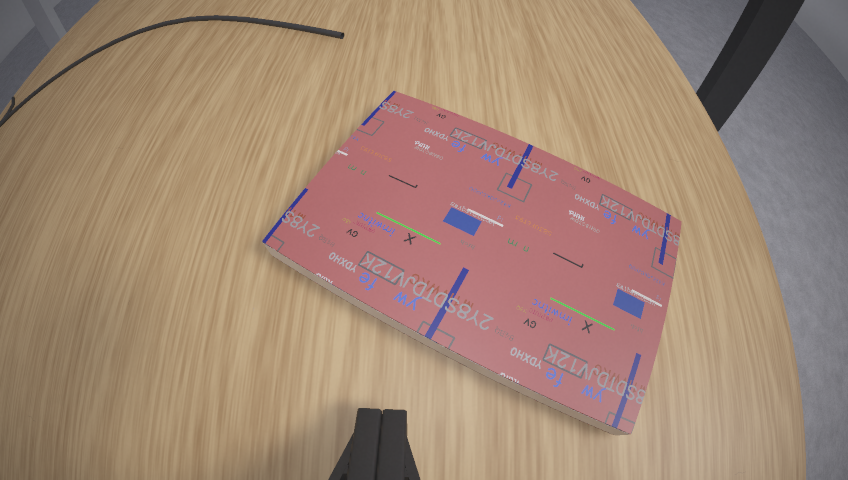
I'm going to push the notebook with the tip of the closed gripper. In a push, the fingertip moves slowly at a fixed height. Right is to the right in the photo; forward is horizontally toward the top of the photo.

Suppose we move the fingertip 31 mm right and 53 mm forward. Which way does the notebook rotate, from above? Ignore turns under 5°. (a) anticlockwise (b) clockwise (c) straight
c
